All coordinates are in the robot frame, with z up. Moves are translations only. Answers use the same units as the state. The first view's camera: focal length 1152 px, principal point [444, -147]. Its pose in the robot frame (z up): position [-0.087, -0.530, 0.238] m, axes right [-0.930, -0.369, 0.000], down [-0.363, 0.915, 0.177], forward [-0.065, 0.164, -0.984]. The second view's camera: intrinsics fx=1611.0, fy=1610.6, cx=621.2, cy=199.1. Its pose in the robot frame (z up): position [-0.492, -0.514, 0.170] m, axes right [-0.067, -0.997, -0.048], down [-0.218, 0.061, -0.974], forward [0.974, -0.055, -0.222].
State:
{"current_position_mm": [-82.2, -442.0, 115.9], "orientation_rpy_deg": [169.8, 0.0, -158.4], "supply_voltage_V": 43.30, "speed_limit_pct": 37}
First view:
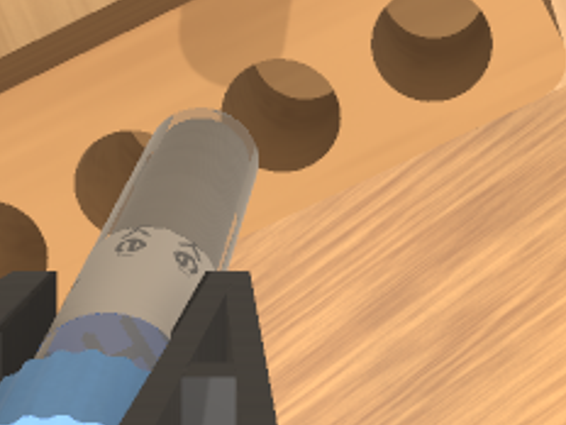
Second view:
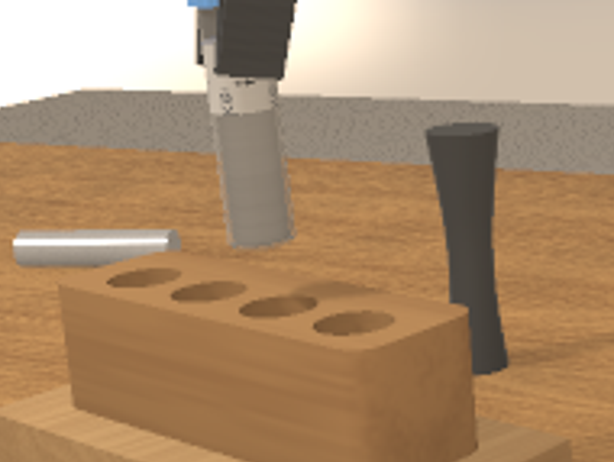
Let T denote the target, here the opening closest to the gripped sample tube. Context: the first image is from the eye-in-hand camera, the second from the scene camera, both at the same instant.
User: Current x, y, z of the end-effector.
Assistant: [-82.2, -442.0, 115.9]
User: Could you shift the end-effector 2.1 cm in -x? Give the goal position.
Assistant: [-103.2, -442.0, 115.9]
